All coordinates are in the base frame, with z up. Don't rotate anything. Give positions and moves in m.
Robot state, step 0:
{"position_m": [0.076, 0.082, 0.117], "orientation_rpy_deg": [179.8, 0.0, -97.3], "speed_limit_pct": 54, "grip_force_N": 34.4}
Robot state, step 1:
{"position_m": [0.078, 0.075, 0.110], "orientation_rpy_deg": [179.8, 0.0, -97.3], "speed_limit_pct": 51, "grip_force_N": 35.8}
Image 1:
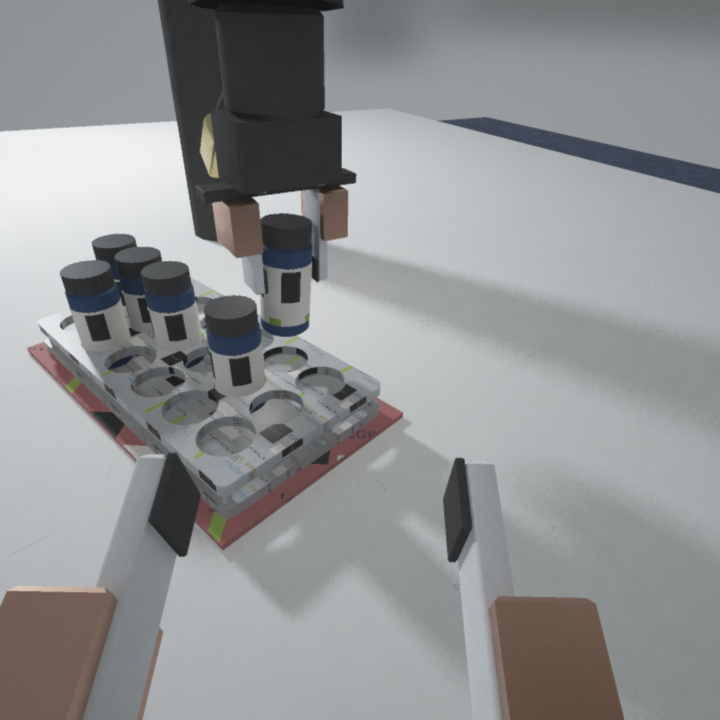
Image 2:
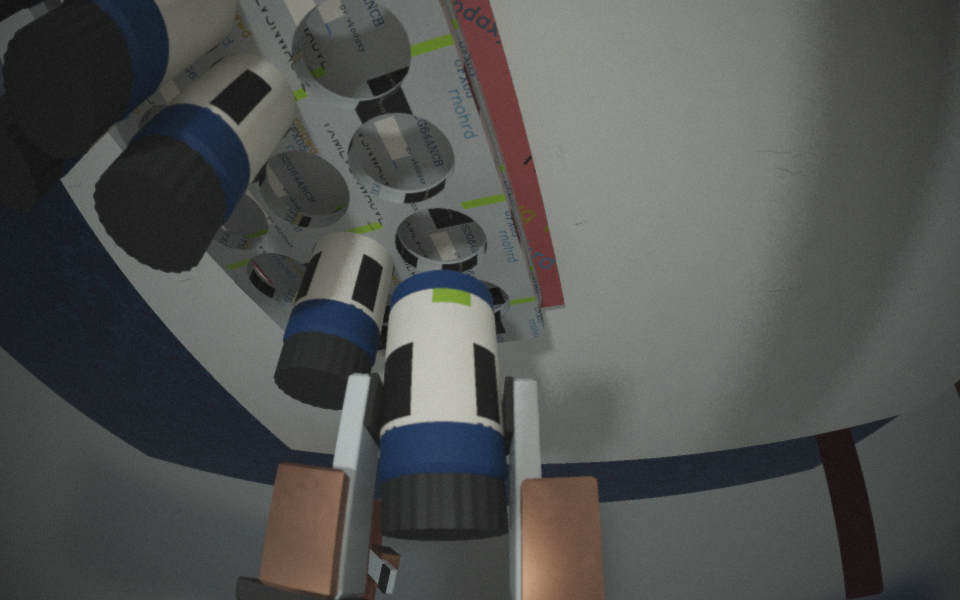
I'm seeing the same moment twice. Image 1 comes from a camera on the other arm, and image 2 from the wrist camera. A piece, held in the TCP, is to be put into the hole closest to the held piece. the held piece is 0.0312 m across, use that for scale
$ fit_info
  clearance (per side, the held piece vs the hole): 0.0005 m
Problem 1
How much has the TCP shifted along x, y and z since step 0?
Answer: [0.002, -0.007, -0.007]
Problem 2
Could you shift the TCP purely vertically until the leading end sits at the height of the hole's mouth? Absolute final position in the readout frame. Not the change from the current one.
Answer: [0.078, 0.075, 0.086]
